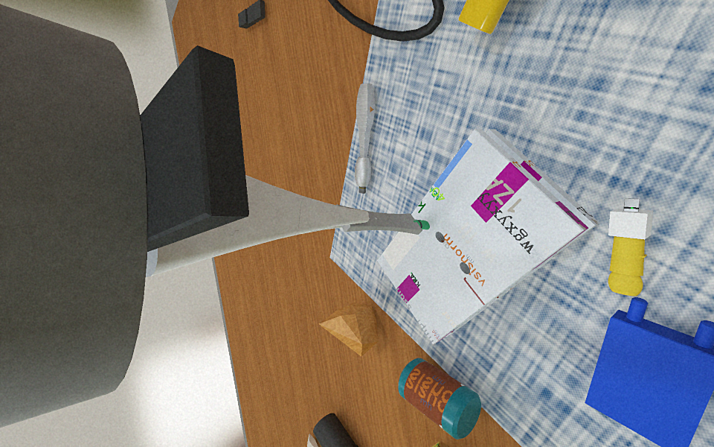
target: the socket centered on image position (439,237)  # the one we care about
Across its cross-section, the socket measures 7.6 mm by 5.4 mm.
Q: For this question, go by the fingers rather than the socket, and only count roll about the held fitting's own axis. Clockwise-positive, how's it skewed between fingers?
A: -31°

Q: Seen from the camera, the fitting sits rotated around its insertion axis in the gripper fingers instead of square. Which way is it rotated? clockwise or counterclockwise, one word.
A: counterclockwise

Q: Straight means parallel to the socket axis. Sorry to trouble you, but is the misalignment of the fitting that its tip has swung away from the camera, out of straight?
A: Yes

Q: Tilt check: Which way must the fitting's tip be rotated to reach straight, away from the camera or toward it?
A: The tip must be rotated 13° toward the camera.

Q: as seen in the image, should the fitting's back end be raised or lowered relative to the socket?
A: it should be lowered.

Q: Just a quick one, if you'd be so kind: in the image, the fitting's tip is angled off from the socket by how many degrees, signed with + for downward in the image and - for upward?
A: +9°

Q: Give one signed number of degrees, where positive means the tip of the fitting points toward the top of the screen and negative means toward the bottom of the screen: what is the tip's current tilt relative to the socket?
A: -9

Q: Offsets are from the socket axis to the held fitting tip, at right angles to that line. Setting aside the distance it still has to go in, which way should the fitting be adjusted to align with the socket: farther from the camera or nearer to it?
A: Nearer

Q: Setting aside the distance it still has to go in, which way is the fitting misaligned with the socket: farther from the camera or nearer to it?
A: Farther

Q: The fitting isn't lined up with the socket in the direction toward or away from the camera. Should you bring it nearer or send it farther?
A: Nearer

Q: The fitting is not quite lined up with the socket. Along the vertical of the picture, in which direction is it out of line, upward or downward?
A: Upward
